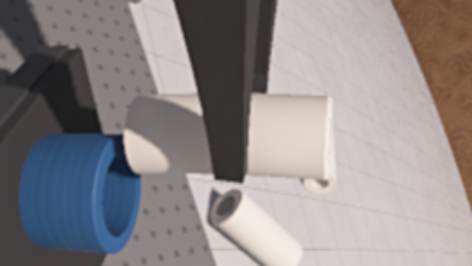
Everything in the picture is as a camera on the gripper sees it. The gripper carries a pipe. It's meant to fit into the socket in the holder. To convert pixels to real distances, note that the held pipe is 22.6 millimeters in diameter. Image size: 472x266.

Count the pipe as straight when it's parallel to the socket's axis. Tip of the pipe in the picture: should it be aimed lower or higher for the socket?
higher
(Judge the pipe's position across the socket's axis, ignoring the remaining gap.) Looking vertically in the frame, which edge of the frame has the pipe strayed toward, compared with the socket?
The top edge
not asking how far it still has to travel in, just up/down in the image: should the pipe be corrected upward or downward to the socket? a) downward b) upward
a
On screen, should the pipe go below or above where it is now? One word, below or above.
below
